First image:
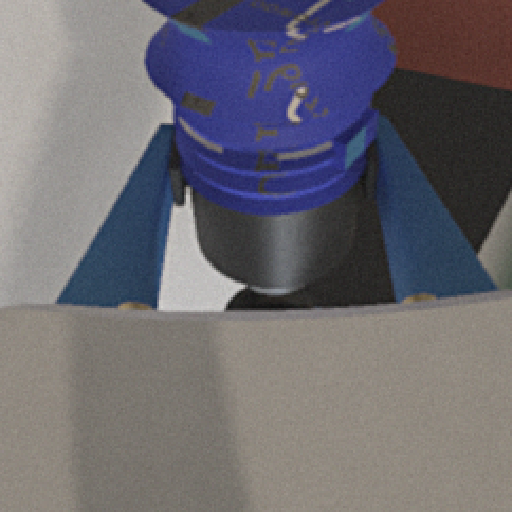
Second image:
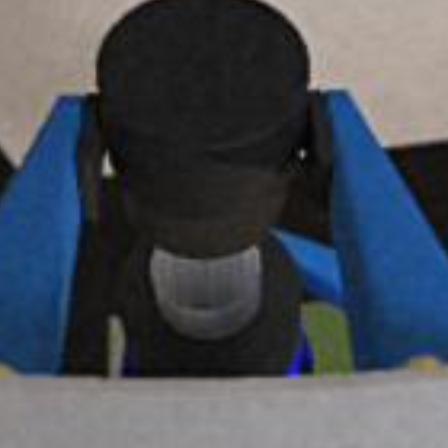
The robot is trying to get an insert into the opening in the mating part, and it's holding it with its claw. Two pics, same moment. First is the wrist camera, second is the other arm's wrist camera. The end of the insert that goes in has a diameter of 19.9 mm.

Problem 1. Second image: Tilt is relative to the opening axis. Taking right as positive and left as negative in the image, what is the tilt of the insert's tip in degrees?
-2°
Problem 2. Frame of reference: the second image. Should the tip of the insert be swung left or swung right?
It should be swung right.
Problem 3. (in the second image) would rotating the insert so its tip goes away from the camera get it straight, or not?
yes
